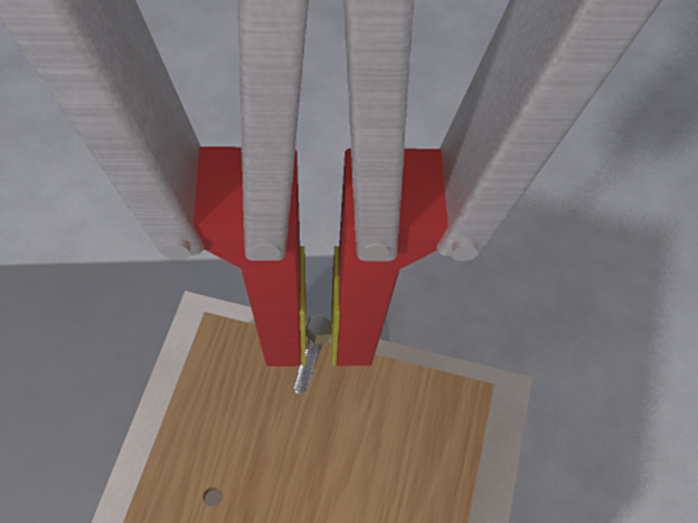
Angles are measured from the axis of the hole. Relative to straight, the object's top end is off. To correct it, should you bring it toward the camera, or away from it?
toward
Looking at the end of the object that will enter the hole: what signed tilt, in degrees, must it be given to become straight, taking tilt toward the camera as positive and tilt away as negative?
-6°
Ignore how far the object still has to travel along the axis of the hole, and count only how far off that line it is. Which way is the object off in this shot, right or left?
It's off to the right.
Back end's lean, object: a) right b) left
a
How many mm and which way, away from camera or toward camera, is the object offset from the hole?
20.3 mm away from the camera.
